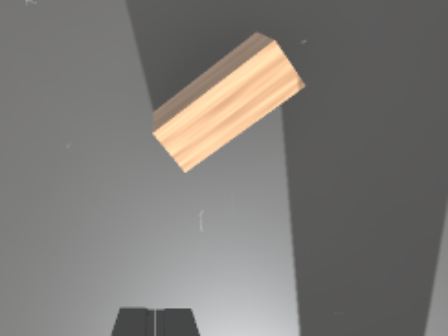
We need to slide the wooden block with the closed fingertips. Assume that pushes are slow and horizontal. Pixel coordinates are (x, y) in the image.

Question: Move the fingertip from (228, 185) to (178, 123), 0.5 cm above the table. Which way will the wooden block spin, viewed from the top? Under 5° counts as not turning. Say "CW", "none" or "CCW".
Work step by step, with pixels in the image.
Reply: In the image, it goes mostly up.
The center of mass is at (221, 100). Projected to the push's height, it's at (218, 94).
The push's line passes left of the center of mass.
Pushing up, left of the center of mass, turns it clockwise.
Answer: CW
